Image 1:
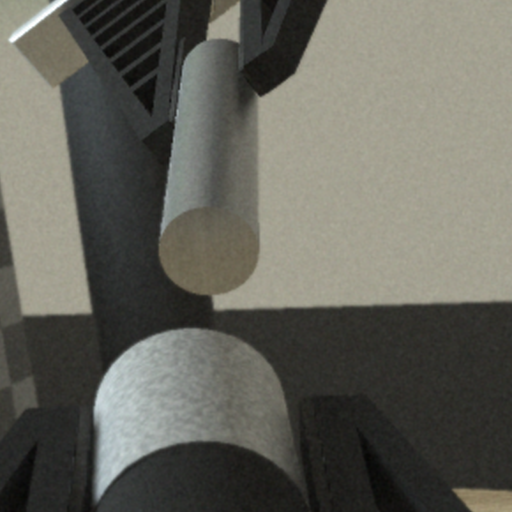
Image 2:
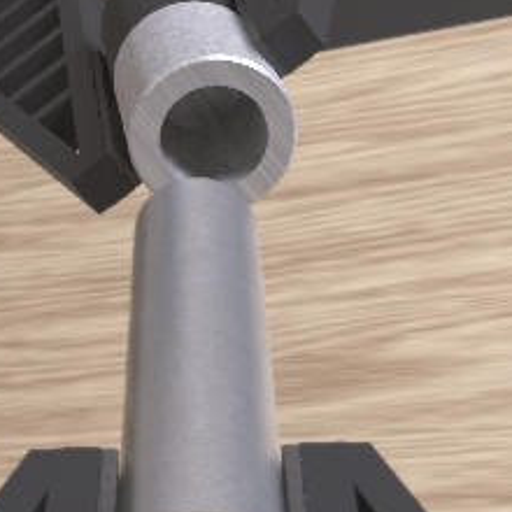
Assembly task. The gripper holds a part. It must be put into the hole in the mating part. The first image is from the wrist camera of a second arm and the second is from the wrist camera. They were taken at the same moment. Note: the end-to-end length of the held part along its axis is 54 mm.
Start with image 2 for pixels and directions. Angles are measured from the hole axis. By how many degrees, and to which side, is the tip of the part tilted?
6° to the right

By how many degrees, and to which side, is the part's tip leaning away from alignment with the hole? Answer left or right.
6 degrees, right

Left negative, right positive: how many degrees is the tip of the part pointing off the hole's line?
6°

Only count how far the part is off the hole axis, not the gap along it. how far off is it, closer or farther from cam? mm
closer, 2.6 mm

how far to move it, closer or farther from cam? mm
farther, 2.6 mm

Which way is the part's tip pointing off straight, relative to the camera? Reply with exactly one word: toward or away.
away

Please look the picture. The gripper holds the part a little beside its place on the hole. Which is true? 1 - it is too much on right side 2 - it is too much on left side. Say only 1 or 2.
2

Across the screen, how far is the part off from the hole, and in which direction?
4.5 mm to the left
